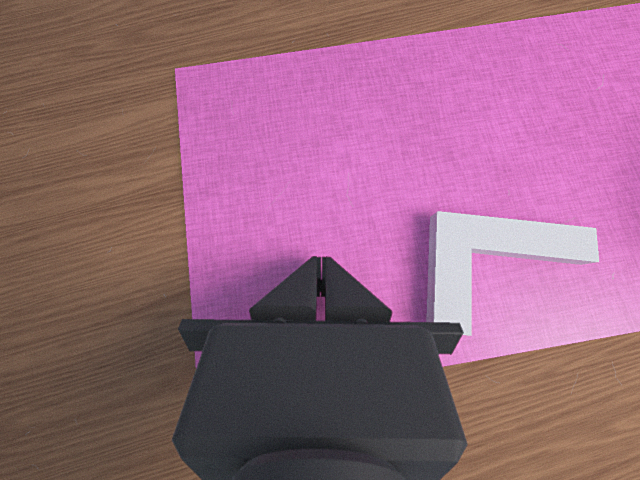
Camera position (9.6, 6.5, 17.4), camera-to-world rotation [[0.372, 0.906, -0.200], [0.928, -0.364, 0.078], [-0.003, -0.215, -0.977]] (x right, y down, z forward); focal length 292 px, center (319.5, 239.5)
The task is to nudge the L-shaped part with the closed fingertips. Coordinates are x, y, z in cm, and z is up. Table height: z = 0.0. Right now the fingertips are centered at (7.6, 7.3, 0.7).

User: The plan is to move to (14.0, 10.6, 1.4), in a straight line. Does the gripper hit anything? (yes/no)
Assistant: no

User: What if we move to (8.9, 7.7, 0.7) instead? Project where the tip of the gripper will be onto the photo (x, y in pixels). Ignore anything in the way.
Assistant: (334, 284)

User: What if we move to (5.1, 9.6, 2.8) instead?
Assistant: (342, 201)

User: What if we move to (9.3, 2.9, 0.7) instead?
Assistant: (257, 323)
